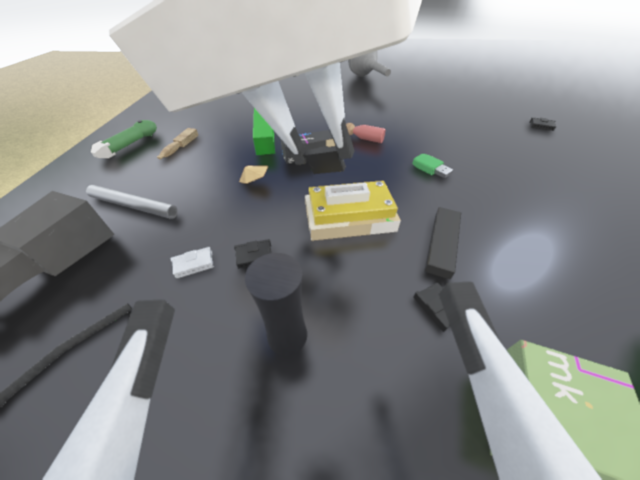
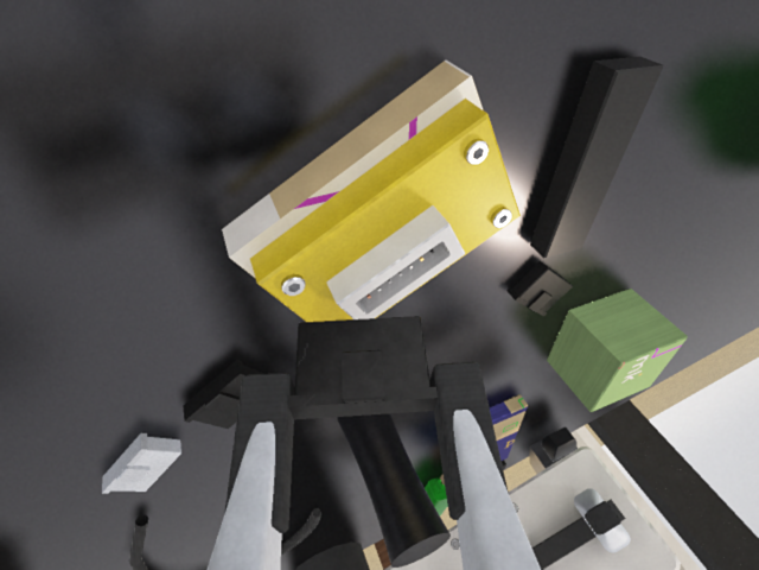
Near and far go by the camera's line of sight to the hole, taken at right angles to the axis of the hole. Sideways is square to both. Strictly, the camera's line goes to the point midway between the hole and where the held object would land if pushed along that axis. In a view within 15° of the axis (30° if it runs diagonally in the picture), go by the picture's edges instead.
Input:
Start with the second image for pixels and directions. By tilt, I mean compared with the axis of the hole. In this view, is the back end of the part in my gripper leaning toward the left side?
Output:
Yes

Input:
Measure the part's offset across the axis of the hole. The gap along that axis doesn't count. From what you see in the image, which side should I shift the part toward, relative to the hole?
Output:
The right

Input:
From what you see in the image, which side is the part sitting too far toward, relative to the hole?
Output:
The left

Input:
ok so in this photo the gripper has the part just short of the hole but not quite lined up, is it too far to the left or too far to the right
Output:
too far to the left

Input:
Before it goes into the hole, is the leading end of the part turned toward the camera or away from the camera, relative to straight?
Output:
toward

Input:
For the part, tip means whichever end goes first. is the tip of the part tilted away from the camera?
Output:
no

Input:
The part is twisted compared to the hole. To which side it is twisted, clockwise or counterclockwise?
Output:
Clockwise

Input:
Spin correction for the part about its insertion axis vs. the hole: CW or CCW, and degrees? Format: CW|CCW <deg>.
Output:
CCW 27

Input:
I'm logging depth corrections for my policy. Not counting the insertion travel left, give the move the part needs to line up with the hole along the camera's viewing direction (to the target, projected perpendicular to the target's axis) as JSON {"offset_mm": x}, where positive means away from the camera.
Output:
{"offset_mm": 7.1}

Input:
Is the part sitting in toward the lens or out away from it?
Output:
in

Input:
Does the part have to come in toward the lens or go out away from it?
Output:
out
